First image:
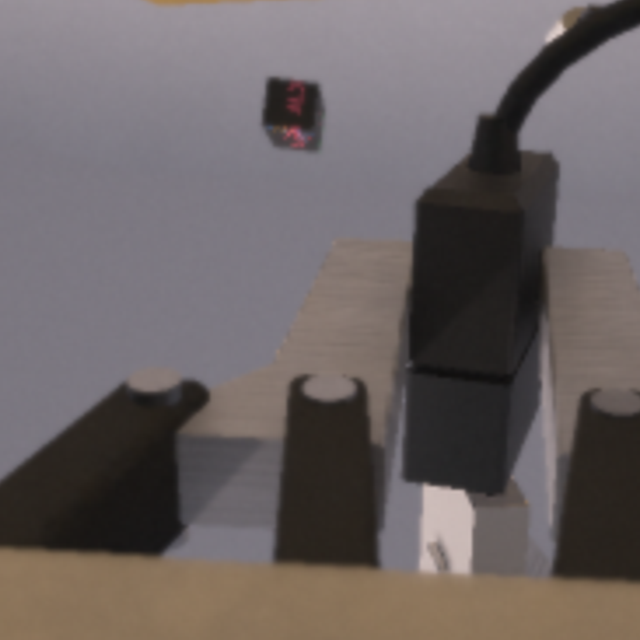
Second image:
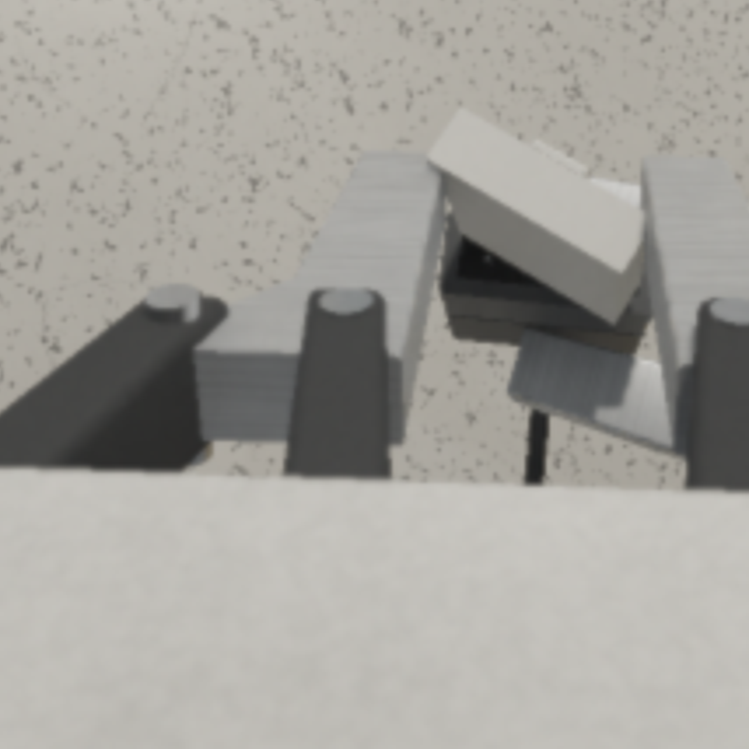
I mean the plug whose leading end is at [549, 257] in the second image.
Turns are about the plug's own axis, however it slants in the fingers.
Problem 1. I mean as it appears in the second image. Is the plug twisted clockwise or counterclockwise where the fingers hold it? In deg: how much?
clockwise, 31°
